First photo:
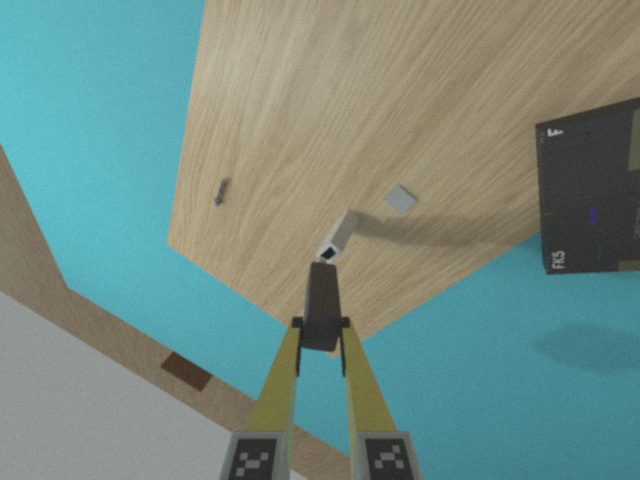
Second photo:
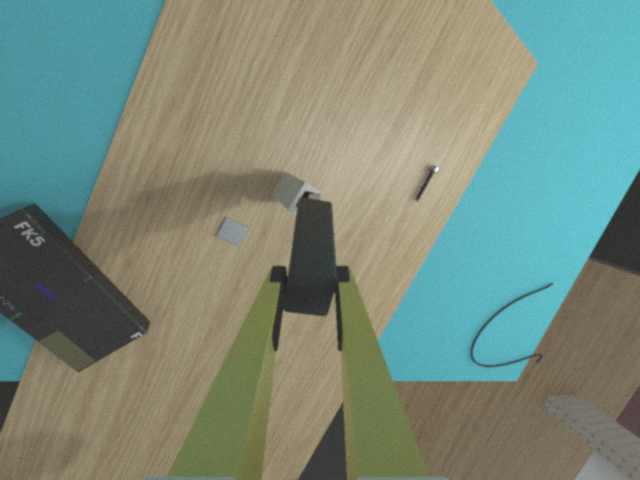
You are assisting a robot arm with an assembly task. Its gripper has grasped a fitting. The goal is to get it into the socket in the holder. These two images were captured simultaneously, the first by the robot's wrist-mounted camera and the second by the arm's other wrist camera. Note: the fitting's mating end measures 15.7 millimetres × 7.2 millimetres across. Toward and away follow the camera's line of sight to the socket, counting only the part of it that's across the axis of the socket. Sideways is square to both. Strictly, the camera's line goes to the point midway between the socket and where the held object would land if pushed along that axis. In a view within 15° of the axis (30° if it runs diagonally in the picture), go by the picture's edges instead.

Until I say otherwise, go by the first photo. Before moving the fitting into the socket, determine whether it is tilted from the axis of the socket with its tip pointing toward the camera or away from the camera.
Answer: away
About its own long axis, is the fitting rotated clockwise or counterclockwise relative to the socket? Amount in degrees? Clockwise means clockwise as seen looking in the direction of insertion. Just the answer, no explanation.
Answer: counterclockwise, 28°
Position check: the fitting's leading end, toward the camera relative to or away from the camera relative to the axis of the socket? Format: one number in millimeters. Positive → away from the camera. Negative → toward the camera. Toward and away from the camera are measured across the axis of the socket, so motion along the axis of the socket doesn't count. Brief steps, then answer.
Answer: The first photo: tip at (321, 265), socket at (328, 254)
The second photo: tip at (313, 203), socket at (304, 201)
Let g be the gap along the axis, d the offset away from the first photo's camera, and s the offset to the right in the first photo
s ≈ -0.6 mm
In the first photo it looks 11.0 mm out along the axis: 0.7 g + 0.71 d = 11.0
In the second photo it looks -2.1 mm across the axis (down is positive): -0.95 d + 0.3 s = -2.1
Solving: g = 13.7 mm, d = 2.0 mm
Final answer: 2.0
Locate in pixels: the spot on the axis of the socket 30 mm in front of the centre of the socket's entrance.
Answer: (314, 278)
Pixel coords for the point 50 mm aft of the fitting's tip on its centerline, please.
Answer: (321, 303)
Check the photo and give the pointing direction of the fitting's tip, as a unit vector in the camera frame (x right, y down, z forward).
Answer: [0.00, -0.38, 0.93]
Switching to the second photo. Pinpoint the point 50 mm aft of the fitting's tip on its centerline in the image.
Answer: (311, 252)
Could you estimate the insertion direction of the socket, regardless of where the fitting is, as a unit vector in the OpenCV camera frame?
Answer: [-0.36, -0.32, 0.88]
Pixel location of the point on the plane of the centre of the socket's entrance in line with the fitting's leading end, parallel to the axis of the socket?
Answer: (306, 198)
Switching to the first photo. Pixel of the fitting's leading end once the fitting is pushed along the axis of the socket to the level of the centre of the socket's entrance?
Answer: (327, 255)
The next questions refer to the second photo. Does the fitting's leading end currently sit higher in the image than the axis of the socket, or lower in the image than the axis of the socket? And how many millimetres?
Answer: higher, 1.7 mm
